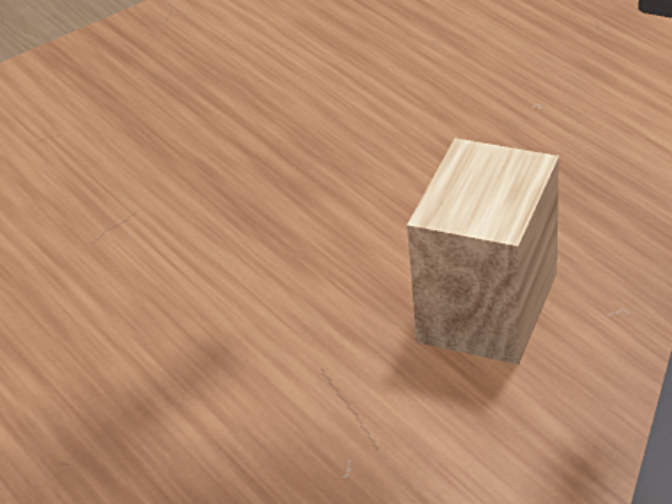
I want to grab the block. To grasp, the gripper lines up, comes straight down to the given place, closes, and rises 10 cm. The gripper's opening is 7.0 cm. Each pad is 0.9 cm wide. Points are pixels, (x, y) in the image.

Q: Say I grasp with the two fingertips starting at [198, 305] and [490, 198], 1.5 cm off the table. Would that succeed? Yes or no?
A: No
